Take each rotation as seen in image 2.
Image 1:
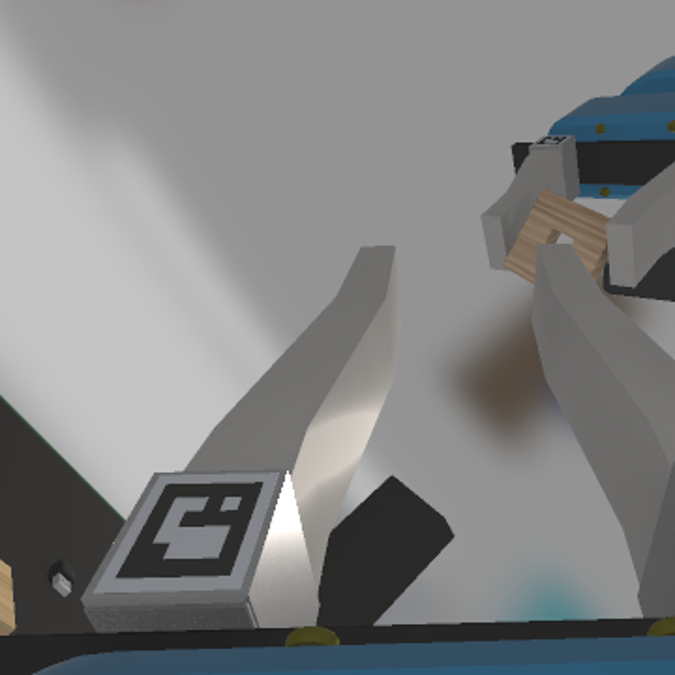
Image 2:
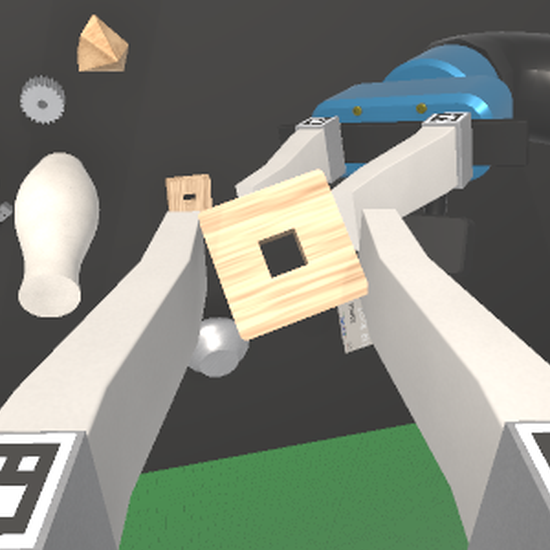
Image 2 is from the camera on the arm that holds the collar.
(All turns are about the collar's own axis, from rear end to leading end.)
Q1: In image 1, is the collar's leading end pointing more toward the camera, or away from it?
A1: toward

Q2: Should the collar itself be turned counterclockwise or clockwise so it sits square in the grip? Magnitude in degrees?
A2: clockwise, 19.8 deg
